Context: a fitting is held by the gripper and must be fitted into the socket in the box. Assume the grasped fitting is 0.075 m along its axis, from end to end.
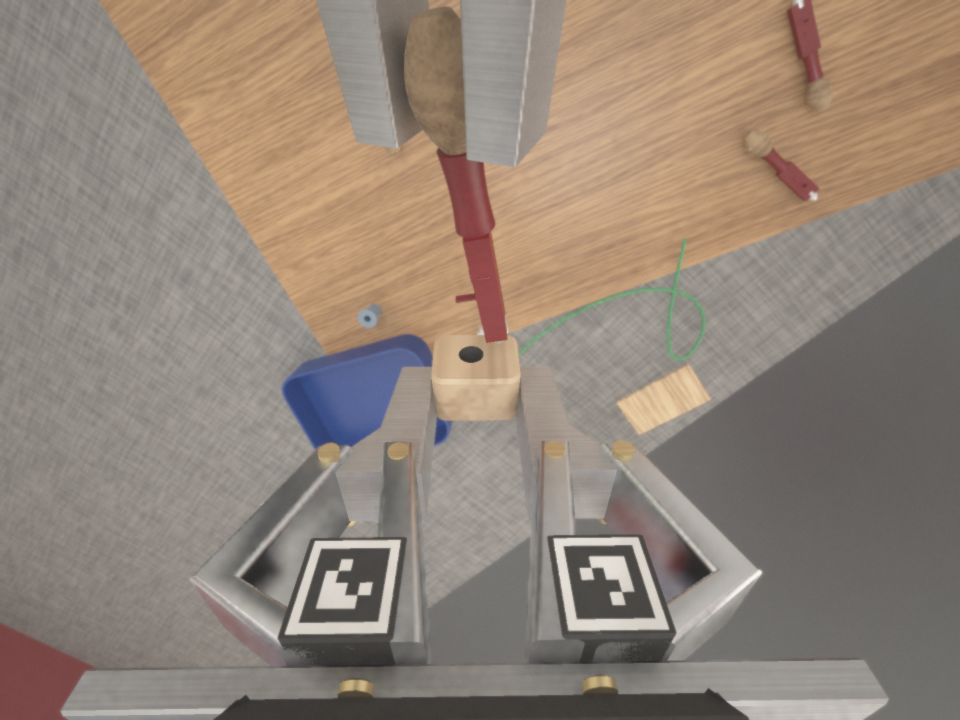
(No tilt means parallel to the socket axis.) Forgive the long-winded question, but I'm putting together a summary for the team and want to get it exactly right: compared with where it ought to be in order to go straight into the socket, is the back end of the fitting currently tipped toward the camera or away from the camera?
Toward

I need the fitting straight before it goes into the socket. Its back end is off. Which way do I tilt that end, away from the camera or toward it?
Away from the camera.

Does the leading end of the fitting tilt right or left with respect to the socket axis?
right

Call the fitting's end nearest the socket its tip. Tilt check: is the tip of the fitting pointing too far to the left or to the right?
right

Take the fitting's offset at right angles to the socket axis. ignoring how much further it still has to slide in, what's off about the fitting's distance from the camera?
it's too far

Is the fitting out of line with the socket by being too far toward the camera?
No

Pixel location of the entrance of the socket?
(471, 354)

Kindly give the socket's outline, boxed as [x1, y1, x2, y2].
[458, 346, 483, 362]

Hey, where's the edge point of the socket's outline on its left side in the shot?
(458, 354)

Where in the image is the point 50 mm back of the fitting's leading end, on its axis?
(463, 166)

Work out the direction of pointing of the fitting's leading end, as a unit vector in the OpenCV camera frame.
[0.17, 0.66, 0.73]

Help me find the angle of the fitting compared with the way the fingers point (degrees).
8.6°

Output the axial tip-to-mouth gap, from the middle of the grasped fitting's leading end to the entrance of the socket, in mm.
1.5 mm

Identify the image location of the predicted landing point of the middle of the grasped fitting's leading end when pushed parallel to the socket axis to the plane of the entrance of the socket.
(498, 343)

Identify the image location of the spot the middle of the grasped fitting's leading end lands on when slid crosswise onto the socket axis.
(471, 350)
